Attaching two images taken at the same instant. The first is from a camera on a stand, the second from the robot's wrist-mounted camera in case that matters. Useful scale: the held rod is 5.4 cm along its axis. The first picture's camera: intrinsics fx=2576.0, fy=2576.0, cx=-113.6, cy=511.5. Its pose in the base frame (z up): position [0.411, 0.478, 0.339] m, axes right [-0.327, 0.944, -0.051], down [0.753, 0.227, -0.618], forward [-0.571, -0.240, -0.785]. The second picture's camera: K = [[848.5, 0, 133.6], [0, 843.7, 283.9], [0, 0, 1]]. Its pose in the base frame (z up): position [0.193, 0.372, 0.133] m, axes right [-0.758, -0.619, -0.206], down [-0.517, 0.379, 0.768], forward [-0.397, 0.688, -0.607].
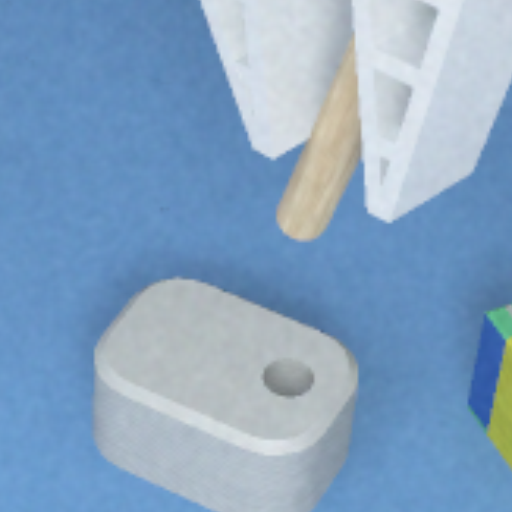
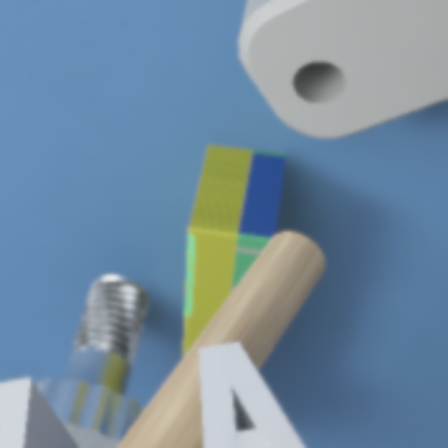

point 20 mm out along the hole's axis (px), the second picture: (309, 168)
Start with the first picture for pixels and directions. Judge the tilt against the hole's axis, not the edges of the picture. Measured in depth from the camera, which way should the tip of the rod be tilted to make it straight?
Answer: Toward the camera
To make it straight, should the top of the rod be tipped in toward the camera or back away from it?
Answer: It should be tipped 19.1 degrees back away from the camera.
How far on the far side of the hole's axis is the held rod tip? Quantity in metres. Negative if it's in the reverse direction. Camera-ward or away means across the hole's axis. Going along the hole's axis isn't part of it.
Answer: -0.0006
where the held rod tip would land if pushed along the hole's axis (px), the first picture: (284, 380)
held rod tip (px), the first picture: (302, 216)
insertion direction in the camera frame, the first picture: [0.05, 0.62, 0.78]
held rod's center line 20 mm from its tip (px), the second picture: (223, 360)
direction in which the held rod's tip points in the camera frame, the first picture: [-0.04, 0.31, 0.95]
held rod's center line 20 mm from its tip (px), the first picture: (329, 158)
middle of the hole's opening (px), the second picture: (319, 82)
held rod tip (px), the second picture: (297, 256)
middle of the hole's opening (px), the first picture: (288, 377)
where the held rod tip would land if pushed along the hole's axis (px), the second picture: (318, 78)
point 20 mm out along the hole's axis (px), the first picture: (297, 293)
